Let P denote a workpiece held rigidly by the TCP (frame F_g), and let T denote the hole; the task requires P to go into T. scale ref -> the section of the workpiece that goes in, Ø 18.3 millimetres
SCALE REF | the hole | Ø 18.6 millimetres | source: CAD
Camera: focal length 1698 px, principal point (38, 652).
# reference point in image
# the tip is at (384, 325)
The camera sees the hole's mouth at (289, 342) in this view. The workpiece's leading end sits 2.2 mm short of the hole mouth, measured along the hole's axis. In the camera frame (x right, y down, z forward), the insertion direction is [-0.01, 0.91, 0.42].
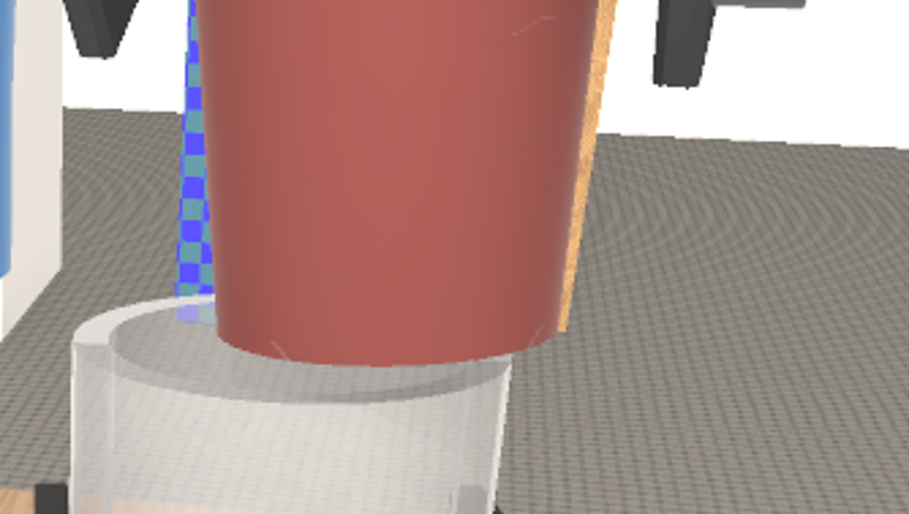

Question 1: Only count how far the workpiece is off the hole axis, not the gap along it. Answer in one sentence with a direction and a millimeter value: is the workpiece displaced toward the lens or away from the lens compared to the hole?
It is displaced 4.5 mm toward the lens.
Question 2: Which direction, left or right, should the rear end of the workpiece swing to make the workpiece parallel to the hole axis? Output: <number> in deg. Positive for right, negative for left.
3.6
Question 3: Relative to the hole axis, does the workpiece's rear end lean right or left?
Left
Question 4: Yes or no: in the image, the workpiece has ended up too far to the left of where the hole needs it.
No
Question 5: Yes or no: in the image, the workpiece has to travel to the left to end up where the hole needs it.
Yes
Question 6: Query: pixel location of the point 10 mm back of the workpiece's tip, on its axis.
(390, 107)
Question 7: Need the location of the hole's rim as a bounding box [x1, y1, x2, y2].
[109, 300, 473, 392]
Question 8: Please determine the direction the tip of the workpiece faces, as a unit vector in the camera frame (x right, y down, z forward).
[0.05, 0.92, 0.40]
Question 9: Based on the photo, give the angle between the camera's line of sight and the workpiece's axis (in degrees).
77.2°
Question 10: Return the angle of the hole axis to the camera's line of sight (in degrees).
75.7°
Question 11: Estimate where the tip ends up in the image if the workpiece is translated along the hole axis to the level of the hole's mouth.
(380, 370)
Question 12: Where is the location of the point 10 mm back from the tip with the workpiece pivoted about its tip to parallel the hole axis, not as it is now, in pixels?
(404, 108)
